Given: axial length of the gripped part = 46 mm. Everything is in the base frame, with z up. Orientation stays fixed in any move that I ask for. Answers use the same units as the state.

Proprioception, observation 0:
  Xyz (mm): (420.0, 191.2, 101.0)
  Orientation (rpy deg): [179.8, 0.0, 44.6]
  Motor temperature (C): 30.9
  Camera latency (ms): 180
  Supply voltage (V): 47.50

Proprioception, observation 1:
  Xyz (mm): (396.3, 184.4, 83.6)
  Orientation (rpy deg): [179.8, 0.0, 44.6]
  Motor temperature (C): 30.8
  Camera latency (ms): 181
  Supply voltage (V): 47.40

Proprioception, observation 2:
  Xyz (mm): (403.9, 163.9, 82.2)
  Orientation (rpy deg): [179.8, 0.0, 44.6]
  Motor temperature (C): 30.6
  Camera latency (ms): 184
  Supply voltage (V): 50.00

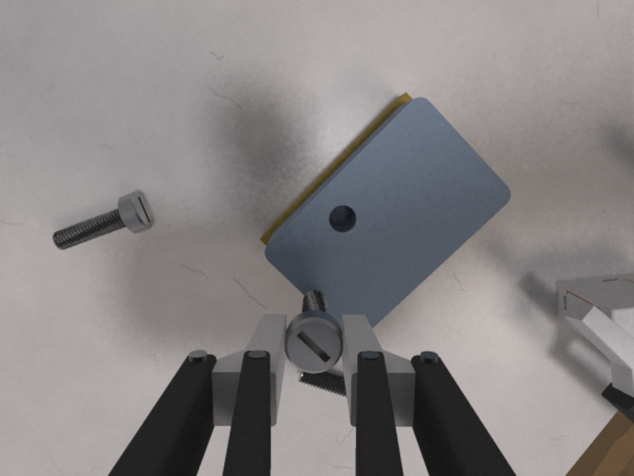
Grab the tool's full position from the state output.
(403.9, 163.9, 82.2)
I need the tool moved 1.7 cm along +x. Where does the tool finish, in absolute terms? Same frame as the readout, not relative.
(420.9, 163.9, 82.2)
